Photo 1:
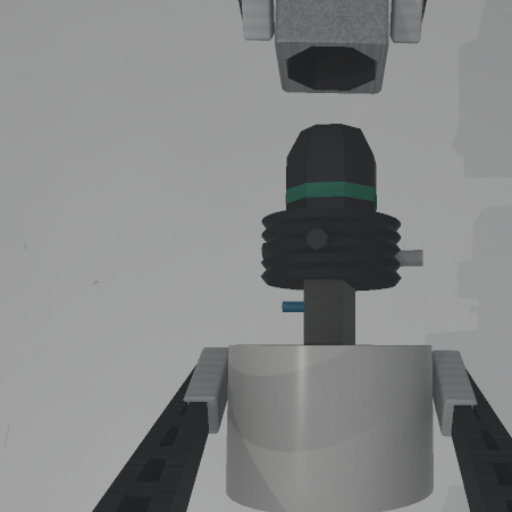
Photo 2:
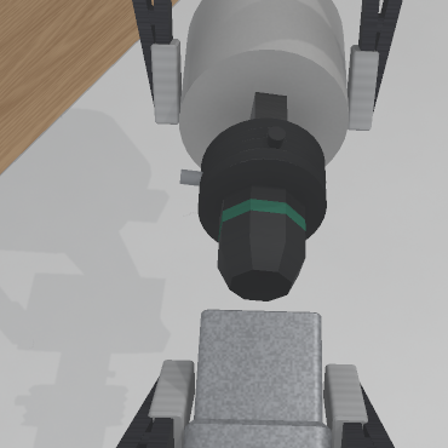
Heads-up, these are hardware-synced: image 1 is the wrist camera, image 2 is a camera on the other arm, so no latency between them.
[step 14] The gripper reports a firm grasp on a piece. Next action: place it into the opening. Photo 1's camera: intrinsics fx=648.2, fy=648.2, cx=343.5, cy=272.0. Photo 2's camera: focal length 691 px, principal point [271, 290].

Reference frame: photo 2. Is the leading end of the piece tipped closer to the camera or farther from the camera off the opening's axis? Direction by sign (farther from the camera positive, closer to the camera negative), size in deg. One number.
-4

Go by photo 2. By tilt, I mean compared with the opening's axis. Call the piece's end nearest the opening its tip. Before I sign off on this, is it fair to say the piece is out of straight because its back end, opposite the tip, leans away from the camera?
Yes

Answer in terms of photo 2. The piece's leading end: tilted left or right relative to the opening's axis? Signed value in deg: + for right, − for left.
0

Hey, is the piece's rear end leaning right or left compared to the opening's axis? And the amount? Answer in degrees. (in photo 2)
0 deg

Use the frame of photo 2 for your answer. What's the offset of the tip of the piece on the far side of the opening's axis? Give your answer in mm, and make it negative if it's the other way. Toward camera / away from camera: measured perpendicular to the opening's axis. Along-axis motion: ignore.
4

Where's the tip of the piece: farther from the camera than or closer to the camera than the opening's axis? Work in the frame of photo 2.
Farther

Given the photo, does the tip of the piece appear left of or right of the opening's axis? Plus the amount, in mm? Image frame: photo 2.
0 mm
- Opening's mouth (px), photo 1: [331, 69]
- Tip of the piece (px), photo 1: [332, 133]
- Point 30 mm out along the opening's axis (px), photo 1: [329, 205]
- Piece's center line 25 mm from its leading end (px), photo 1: [331, 248]
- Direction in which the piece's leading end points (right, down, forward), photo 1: [0.00, -0.99, 0.11]
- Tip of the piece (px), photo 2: [260, 286]
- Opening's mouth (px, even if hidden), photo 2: [260, 333]
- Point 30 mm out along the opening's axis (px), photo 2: [264, 207]
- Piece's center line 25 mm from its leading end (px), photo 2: [262, 194]
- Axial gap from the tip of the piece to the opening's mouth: 13 mm
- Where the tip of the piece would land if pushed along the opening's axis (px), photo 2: [258, 341]
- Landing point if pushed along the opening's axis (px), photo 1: [333, 79]

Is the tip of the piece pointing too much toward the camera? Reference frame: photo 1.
Yes

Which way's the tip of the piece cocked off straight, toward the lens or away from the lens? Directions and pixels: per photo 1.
Toward
